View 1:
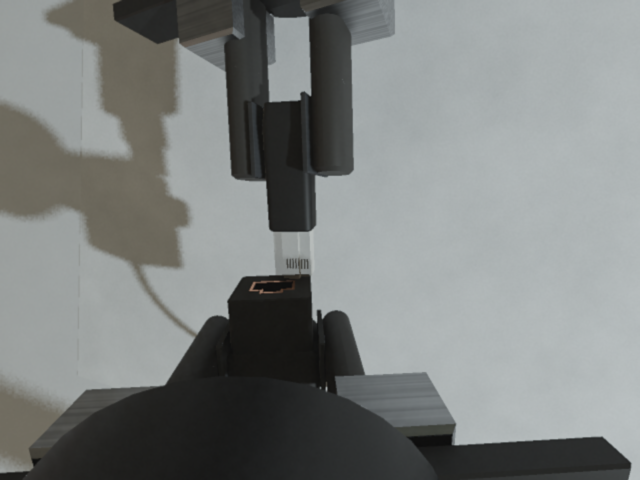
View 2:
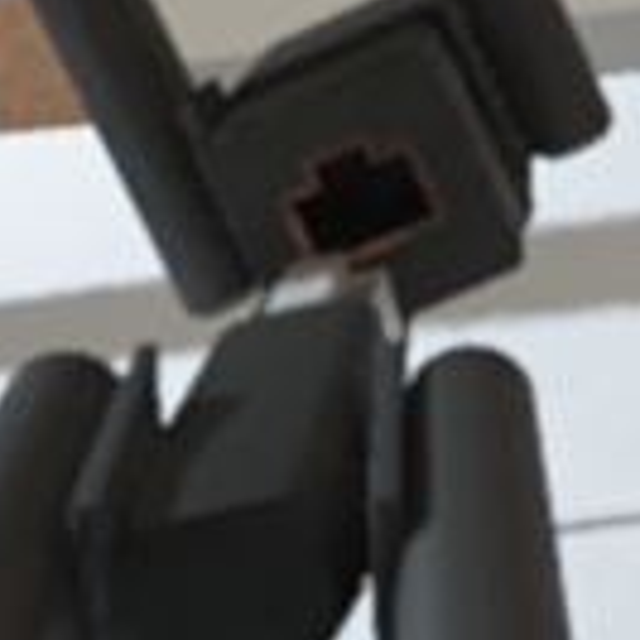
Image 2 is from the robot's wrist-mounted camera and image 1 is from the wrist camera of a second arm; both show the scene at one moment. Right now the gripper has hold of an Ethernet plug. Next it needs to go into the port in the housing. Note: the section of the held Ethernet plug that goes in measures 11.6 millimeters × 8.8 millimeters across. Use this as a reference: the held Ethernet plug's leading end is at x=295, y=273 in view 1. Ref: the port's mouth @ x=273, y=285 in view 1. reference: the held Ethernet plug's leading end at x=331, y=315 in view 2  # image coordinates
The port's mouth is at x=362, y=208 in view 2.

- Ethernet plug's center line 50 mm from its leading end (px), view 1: x=288, y=111
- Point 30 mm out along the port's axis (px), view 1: x=267, y=186
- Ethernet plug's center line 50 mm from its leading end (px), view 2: x=232, y=576
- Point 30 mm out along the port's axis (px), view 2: x=328, y=322
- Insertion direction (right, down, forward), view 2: [0.00, -0.15, 0.99]
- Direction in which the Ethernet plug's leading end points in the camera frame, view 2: [0.01, -0.12, 0.99]
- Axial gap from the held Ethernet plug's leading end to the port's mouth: 1.4 mm
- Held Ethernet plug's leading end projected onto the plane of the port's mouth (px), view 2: x=332, y=310
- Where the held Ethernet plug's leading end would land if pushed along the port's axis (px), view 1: x=295, y=277
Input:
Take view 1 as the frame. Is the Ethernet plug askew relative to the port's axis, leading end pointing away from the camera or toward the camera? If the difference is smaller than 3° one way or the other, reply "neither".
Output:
neither
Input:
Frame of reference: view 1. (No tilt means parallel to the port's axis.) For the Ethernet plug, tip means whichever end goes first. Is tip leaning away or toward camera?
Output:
away
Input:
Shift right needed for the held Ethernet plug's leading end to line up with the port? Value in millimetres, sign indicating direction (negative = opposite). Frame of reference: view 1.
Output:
-7.2
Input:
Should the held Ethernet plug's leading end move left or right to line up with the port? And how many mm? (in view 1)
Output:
Left, 7.2 mm
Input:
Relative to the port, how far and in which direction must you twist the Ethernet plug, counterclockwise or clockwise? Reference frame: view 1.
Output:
Twist it 11.2° counterclockwise.
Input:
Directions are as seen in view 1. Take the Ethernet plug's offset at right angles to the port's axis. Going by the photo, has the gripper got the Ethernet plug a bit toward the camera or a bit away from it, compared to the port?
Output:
A bit away from the camera, 7.0 mm.
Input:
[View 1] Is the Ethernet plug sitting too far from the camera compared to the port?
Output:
Yes
